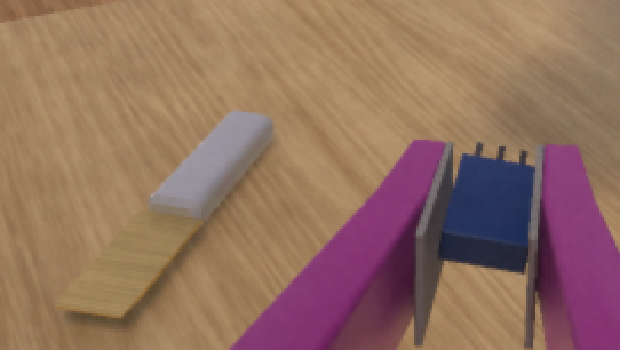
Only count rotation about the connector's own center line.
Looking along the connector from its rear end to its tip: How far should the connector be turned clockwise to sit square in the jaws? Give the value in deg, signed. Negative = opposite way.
-8.9

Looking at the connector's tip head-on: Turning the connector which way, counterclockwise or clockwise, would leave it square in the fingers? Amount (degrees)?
Clockwise, 8.9 degrees

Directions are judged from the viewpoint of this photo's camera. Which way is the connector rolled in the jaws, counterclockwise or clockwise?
Clockwise

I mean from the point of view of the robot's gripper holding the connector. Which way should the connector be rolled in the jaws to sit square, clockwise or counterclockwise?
Counterclockwise
